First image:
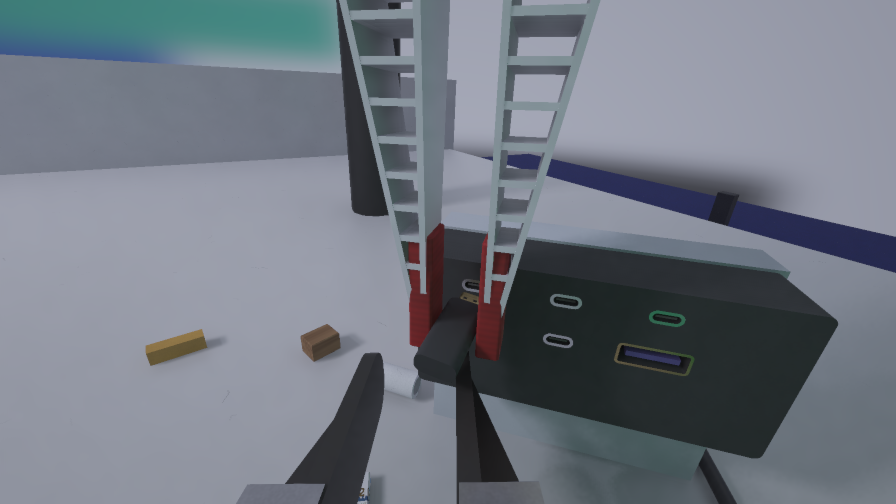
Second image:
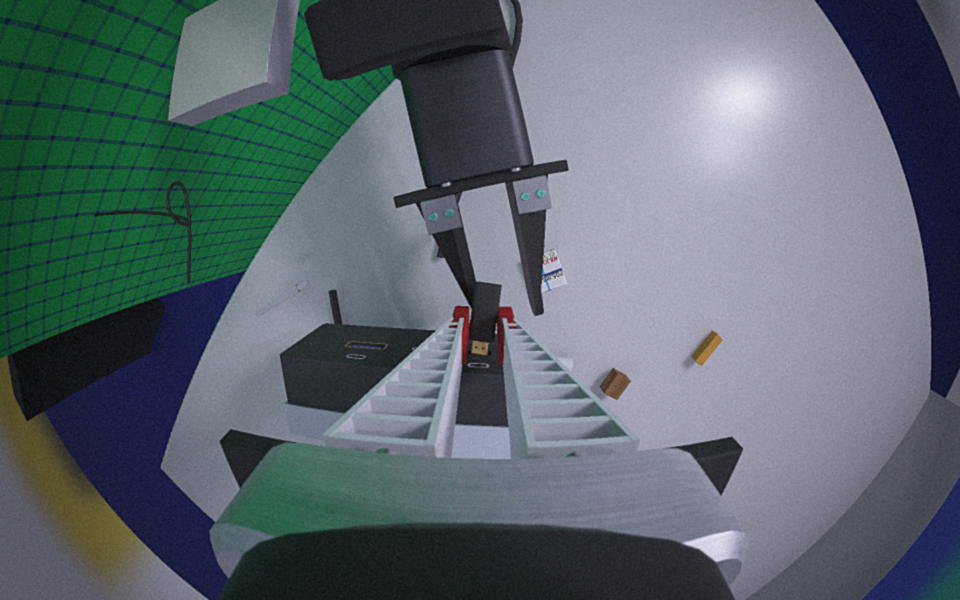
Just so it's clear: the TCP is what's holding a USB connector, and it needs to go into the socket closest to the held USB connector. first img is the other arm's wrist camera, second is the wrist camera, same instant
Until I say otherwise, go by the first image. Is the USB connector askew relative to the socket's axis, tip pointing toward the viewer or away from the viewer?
Toward

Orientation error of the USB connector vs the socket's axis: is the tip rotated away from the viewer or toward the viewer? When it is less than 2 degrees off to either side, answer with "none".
Toward

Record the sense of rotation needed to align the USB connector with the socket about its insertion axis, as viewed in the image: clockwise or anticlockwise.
anticlockwise

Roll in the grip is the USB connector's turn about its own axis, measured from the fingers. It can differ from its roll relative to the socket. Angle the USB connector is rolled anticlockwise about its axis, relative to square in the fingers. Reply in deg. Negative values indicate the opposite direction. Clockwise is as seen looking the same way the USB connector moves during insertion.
-7.1

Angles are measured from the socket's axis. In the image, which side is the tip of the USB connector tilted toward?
Right

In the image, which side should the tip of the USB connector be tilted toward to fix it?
Left

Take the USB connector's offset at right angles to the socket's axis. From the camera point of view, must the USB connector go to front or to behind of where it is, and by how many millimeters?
To front, 1.2 mm

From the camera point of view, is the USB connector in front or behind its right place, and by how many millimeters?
Behind, 1.2 mm
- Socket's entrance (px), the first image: (476, 286)
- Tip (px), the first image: (472, 296)
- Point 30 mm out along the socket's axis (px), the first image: (455, 332)
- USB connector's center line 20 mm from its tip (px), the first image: (453, 332)
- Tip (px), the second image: (479, 353)
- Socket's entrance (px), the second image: (478, 365)
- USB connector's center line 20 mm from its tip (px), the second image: (484, 314)
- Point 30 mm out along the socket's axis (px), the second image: (480, 308)
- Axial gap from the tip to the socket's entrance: 5.9 mm
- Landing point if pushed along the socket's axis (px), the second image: (478, 364)
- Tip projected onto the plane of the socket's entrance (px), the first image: (475, 289)
